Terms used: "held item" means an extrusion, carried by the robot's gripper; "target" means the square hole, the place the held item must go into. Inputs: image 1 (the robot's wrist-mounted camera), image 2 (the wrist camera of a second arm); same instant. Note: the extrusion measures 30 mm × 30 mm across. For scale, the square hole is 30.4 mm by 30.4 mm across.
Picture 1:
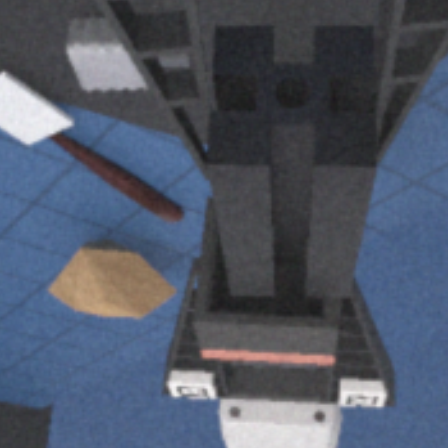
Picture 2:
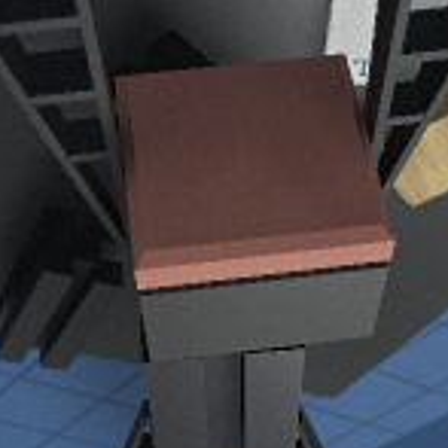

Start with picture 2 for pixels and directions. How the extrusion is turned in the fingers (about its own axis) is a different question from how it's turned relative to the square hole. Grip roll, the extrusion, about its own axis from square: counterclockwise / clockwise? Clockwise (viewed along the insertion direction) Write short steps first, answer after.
Across its tip, its midline runs from [138, 297] to [294, 283]
Square in the fingers, that would run from [138, 288] to [295, 292]
So it's rolled about 8° clockwise
Answer: clockwise
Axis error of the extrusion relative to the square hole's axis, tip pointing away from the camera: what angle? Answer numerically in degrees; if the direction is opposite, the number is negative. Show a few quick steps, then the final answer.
Tip at [216, 290]
50 mm back along its center line: [222, 418]
If it were straight, that would be at [221, 405]
The difference has a component of 14.0 px towards the camera
At about 3.8 px/mm, that's 14.0 / 3.8 = 3.7 mm
Its back end leans asin(3.7 / 50) = 4° that way, so its tip points away from the camera
Answer: 4
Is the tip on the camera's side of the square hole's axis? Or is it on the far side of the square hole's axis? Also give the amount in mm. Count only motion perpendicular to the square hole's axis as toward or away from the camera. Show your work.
Picture 2: tip at [216, 290], square hole at [246, 258]
Picture 1: tip at [290, 242], square hole at [270, 259]
Let g be the gap along the axis, d the offset away from picture 2's camera, and s the offset to the right in picture 2
s ≈ -5.6 mm
In picture 2 it looks 6.2 mm out along the axis: 0.57 g - 0.82 d - 0.02 s = 6.2
In picture 1 it looks 4.2 mm out along the axis: 0.45 g + 0.89 d - 0.02 s = 4.2
Solving: g = 10.0 mm, d = -0.5 mm
Answer: camera's side, 0.5 mm
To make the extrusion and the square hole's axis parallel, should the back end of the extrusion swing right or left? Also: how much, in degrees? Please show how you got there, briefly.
Tip at [216, 290]
50 mm back along its center line: [222, 418]
If it were straight, that would be at [221, 405]
The difference has a component of 0.7 px right
At about 4.21 px/mm, that's 0.7 / 4.21 = 0.2 mm
Its back end leans asin(0.2 / 50) = 0° that way
Answer: 0°
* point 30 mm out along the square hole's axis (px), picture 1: [267, 202]
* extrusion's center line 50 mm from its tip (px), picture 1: [292, 142]
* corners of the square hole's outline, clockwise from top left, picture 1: [219, 209], [327, 213], [323, 313], [209, 308]
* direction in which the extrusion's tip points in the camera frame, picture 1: [0.02, 0.36, 0.93]
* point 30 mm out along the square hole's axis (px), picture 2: [245, 340]
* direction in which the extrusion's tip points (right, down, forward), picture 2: [-0.01, -0.53, -0.85]
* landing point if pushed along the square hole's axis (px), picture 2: [215, 260]
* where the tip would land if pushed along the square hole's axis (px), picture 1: [290, 260]
